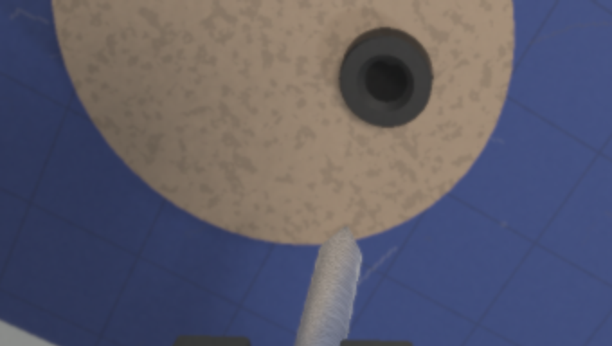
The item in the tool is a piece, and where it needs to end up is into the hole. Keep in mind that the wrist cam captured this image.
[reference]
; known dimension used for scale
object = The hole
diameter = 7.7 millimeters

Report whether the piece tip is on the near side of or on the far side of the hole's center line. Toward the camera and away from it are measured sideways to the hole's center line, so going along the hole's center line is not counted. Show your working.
Tip at x=346, y=228, hole at x=385, y=83
Gap along the axis ≈ 62.7 mm
Pushed straight in, it lands at x=382, y=66
Its miss has a component of 15.8 px to the near side
Scale that way ≈ 5.57 px/mm
Offset = 15.8 / 5.57 = 2.8 mm
Answer: Near side

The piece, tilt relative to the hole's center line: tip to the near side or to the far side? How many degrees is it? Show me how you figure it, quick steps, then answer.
Tip at x=346, y=228
20 mm back along its center line: x=329, y=304
If it were straight, that would be at x=328, y=307
The difference has a component of 2.3 px to the near side
At about 7.44 px/mm, that's 2.3 / 7.44 = 0.3 mm
Its tail end leans asin(0.3 / 20) = 1° that way, so its tip points to the far side
Answer: 1° to the far side

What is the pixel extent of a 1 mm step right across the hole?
5.7
